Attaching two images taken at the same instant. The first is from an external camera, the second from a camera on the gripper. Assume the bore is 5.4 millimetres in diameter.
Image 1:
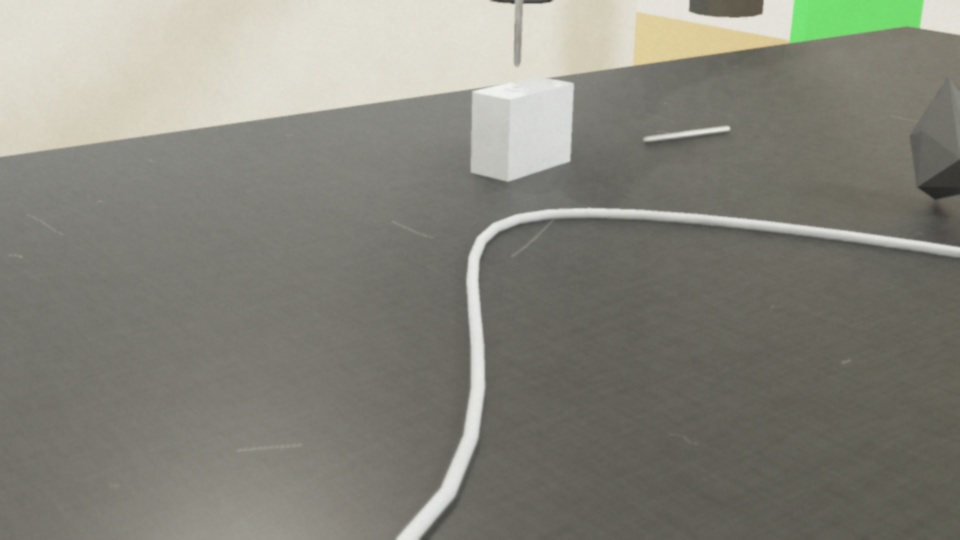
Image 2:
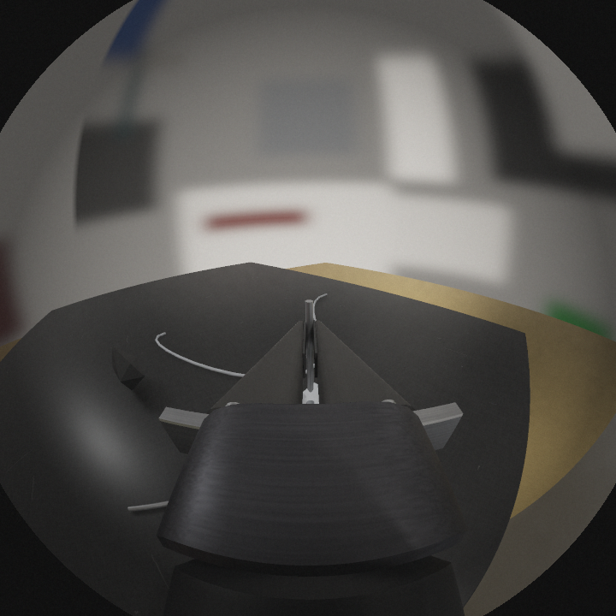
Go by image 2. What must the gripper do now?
It's lined up and straight, so push it straight in.
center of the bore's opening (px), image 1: [516, 87]
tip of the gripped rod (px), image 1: [517, 66]
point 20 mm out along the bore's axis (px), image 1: [517, 46]
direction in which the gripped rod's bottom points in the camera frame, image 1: [-0.02, 0.94, 0.35]
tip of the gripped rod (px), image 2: [310, 391]
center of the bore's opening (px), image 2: [310, 403]
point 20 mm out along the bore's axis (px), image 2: [310, 380]
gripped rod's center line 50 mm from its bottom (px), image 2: [309, 318]
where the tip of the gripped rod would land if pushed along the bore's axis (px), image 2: [310, 402]
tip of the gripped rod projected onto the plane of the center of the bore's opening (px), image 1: [516, 87]
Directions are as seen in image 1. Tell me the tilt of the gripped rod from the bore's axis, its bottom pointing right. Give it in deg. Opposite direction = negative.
0.0
